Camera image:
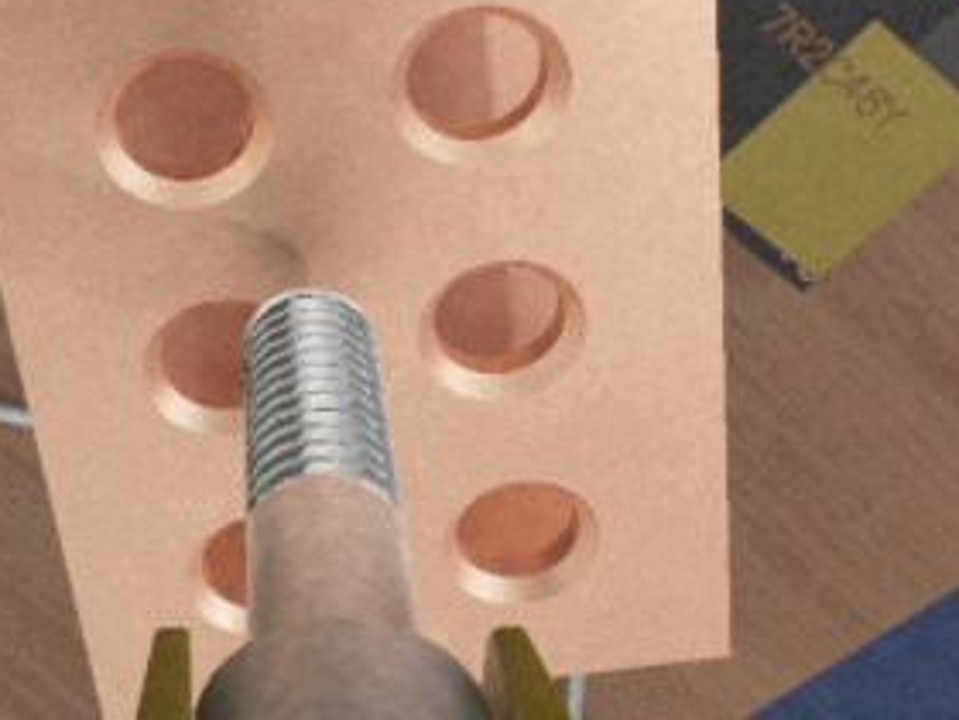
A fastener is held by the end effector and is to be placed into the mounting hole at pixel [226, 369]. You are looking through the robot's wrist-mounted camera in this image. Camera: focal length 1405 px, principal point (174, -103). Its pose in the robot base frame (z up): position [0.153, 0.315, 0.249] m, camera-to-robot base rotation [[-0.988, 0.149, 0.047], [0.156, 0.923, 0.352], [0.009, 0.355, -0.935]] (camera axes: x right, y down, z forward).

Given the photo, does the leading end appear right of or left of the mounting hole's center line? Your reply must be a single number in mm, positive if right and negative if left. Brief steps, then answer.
Leading end at (309, 341), mounting hole at (226, 369)
Gap along the axis ≈ 6.5 mm
Pushed straight in, it lands at (302, 296)
Its miss has a component of 82.6 px right
Scale that way ≈ 10.52 px/mm
Offset = 82.6 / 10.52 = 7.9 mm
Answer: 7.9

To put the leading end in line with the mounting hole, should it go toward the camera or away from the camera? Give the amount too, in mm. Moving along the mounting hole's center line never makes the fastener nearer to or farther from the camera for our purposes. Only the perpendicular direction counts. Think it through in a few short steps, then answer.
Leading end at (309, 341), mounting hole at (226, 369)
Gap along the axis ≈ 6.5 mm
Pushed straight in, it lands at (302, 296)
Its miss has a component of 65.5 px toward the camera
Scale that way ≈ 8.67 px/mm
Offset = 65.5 / 8.67 = 7.6 mm
Answer: 7.6 mm away

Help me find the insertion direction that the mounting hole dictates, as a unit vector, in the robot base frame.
[0.00, 0.00, -1.00]

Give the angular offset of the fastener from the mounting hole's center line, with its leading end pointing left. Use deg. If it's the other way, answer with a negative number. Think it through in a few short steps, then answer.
Leading end at (309, 341)
30 mm back along its center line: (330, 598)
If it were straight, that would be at (351, 621)
The difference has a component of 18.9 px left
At about 14.4 px/mm, that's 18.9 / 14.4 = 1.3 mm
Its rear end leans asin(1.3 / 30) = 2° that way, so its leading end points right
Answer: -2

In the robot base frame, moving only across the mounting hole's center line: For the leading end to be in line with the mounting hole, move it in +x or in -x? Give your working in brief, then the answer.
Move right ≈ -7.9 mm, along [-1.00, 0.05, 0.00]
Move away from the camera ≈ 7.6 mm, along [0.05, 1.00, 0.00]
x: -7.9 × -1.0 + 7.6 × 0.05 = 8.3 mm
Answer: +x

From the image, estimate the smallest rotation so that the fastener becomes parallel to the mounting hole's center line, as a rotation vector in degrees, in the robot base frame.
[-4, -2, 0]

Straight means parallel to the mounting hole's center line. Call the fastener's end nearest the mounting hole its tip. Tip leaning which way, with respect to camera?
Away from the camera.

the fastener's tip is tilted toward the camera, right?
no
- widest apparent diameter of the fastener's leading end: 128 px
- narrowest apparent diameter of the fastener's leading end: 110 px
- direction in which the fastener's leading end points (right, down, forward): [0.04, -0.29, 0.96]
